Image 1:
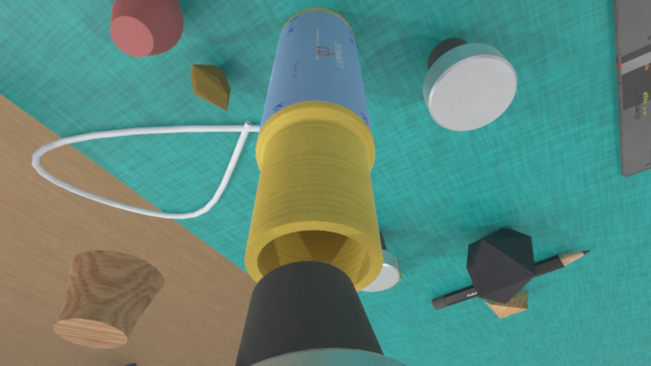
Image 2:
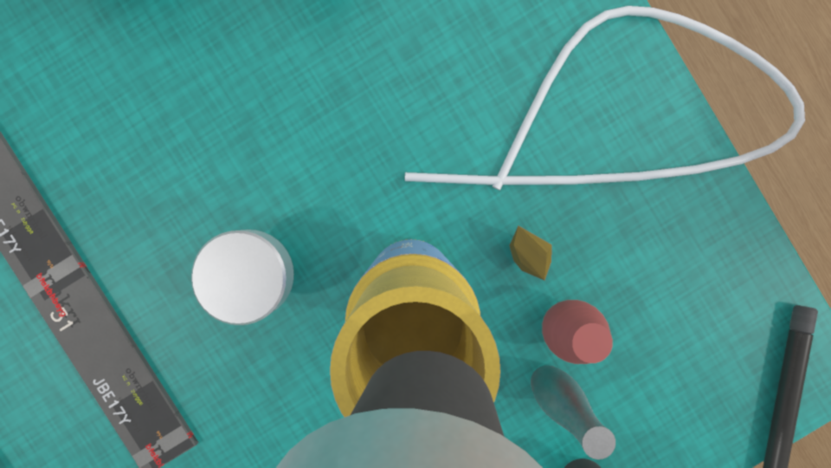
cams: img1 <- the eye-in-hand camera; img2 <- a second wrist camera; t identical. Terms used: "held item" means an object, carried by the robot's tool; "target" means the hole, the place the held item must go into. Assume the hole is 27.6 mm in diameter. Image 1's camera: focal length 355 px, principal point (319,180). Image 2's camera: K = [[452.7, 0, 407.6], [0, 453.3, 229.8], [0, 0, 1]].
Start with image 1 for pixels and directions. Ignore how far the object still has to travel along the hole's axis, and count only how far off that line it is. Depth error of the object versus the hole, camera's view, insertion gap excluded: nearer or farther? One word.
nearer
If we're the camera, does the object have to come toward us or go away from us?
away from us
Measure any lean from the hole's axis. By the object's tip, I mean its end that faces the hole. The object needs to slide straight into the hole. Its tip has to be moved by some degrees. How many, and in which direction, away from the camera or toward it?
13.8 degrees, toward the camera.
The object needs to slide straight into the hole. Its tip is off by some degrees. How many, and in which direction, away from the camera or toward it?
13.8 degrees, away from the camera.
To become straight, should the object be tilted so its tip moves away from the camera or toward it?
It should be tilted so its tip moves toward the camera.
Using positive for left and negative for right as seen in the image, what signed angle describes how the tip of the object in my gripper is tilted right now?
5.8°
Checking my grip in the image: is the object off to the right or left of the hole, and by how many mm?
Left, 2.1 mm
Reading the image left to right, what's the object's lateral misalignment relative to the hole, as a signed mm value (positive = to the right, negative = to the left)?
-2.1 mm
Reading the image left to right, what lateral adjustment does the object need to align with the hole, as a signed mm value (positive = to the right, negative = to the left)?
+2.1 mm
